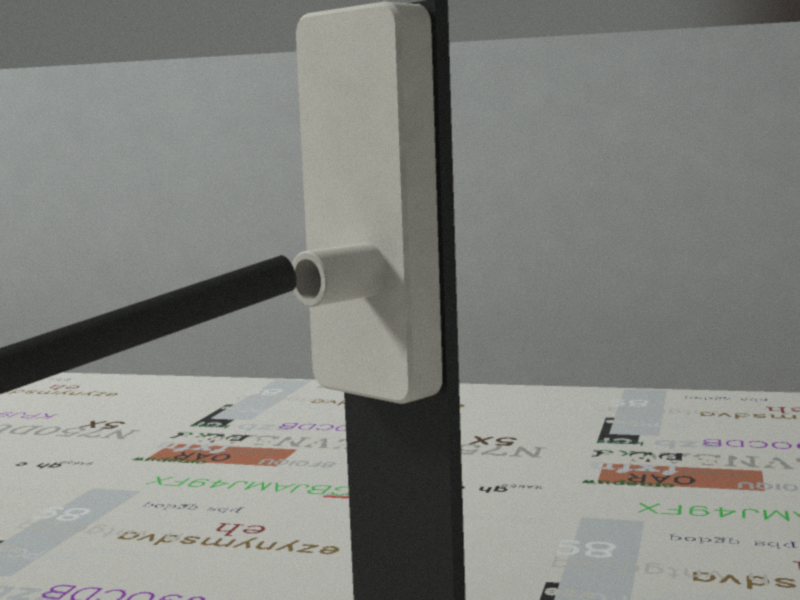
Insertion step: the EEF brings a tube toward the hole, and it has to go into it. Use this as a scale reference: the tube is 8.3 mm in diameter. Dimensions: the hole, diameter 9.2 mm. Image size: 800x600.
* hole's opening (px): [307, 279]
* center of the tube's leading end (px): [285, 273]
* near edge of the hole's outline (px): [320, 277]
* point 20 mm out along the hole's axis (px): [235, 290]
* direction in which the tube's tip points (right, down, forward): [0.77, -0.30, 0.56]
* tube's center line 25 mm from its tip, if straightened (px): [191, 287]

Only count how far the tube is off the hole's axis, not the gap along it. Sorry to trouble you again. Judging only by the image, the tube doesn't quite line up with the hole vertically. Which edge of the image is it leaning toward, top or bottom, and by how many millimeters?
Top, 2 mm

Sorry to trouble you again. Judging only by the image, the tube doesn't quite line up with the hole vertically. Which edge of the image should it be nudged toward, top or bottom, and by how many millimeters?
Bottom, 2 mm

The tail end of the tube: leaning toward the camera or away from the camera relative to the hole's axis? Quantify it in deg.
9.5° away

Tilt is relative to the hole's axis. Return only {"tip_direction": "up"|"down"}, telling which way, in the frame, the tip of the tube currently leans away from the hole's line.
{"tip_direction": "up"}
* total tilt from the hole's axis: 13.0°
